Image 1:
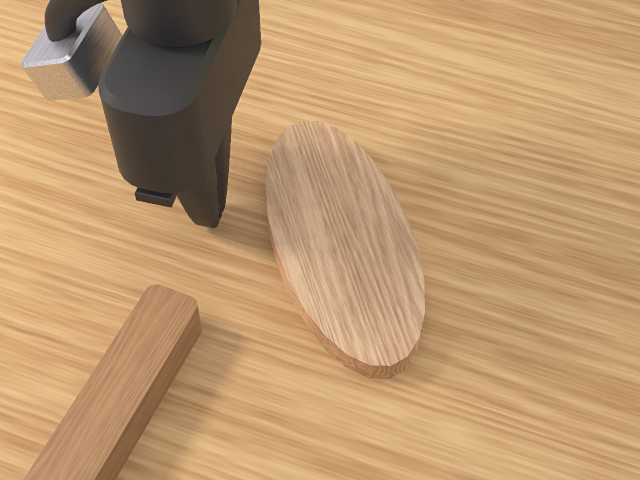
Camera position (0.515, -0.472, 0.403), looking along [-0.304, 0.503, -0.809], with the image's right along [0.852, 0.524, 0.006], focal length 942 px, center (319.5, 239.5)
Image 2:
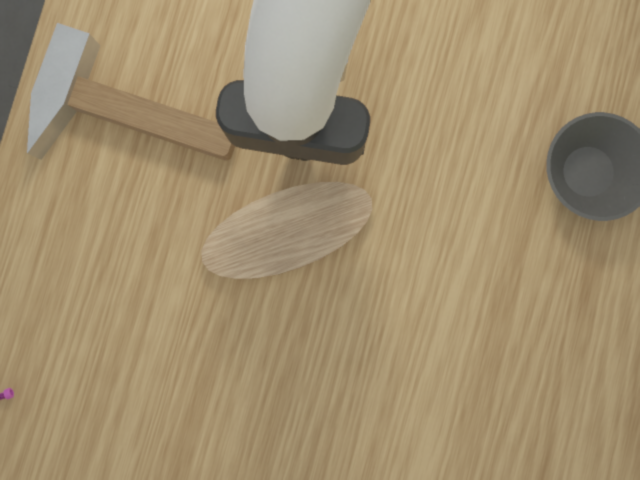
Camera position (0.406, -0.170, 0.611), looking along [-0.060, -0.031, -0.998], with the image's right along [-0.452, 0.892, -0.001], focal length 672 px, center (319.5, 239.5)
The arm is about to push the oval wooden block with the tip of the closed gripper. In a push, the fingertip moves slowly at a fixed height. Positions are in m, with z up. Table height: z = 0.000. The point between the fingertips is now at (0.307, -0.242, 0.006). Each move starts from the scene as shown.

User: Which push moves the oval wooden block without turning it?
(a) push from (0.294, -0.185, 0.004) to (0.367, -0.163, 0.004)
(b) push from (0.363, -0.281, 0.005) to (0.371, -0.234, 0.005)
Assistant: (b)
